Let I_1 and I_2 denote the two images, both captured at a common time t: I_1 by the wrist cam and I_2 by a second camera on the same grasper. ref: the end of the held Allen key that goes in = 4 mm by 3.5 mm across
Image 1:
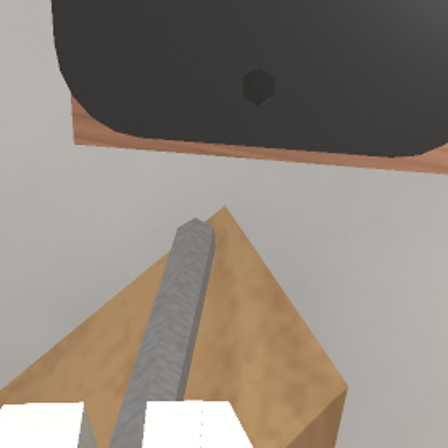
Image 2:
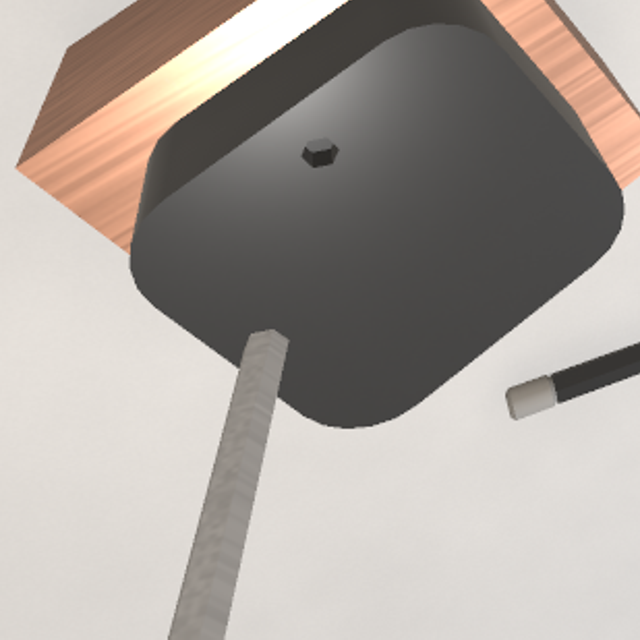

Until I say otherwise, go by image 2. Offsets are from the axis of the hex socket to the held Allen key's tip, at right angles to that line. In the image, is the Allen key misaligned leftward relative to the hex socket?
Yes

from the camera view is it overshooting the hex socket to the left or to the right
to the left

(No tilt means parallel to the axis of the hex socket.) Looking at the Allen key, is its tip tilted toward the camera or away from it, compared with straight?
toward

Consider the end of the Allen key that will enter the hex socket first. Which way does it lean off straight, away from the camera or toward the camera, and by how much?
Toward the camera, 5°

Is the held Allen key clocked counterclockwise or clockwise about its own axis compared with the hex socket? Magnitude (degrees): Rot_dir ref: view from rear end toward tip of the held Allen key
counterclockwise, 3°

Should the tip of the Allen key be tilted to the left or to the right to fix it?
The tip should be tilted to the left.

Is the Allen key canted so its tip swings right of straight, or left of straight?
Right

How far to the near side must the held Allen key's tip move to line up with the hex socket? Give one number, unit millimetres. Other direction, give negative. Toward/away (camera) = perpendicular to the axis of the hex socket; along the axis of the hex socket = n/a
-1.9

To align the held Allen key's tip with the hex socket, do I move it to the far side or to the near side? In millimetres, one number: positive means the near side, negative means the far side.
-1.9
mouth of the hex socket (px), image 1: [258, 87]
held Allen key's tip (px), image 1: [196, 237]
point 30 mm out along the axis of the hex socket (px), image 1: [196, 141]
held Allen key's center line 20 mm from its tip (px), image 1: [174, 322]
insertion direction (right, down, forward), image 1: [0.21, -0.50, 0.84]
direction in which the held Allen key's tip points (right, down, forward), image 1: [0.03, -0.53, 0.85]
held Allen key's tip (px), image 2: [267, 343]
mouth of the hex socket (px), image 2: [320, 152]
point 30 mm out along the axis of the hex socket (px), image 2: [331, 272]
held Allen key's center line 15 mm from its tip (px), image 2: [237, 465]
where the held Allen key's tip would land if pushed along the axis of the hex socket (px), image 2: [267, 144]
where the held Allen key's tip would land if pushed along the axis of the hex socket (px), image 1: [286, 132]
